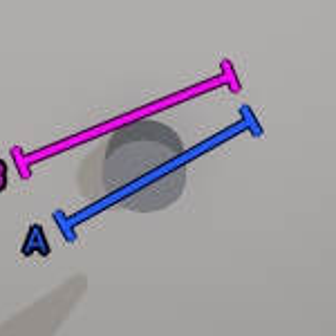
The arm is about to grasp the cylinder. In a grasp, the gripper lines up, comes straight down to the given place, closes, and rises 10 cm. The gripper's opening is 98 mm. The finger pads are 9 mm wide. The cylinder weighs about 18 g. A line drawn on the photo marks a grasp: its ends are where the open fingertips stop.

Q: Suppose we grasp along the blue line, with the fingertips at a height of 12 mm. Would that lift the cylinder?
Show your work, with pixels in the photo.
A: Open fingertips: (64, 225) and (250, 120)
Way in: clear.
The fingers overlap it by 8 mm from their tips.
Width at the pads: 34 mm
Once gripped, the pads press on it head-on.
Weight: about 18 g
Center of mass: (144, 166), 4 mm horizontally from the middle of where it's gripped
The pads can hold that.
Answer: Yes.
